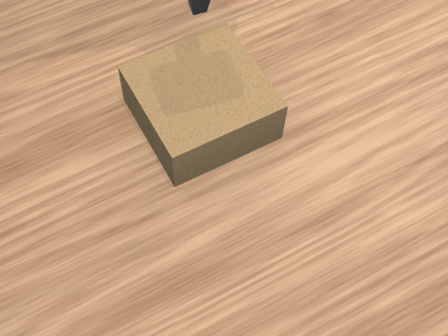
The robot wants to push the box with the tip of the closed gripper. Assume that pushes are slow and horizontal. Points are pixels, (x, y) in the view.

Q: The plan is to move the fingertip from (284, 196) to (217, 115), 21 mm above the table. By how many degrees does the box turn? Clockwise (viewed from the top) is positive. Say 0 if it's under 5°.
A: 0
